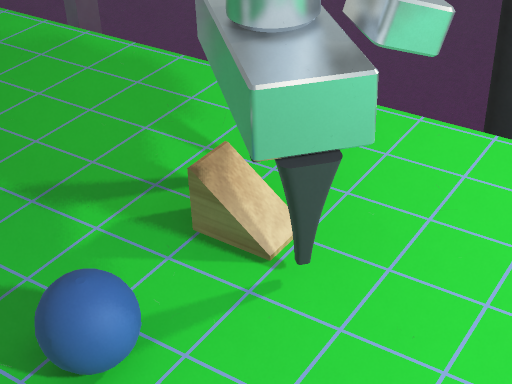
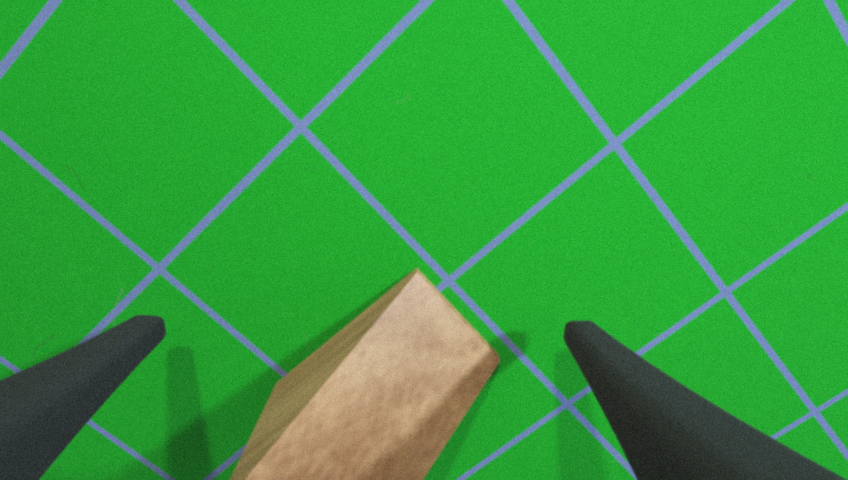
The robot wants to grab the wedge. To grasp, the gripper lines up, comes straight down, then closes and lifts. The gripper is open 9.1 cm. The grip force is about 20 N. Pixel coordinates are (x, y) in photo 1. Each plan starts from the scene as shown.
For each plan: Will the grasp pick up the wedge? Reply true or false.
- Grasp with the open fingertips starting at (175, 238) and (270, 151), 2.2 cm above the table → true
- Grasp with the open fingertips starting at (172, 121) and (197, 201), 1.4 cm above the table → false
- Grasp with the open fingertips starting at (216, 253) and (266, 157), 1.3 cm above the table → true
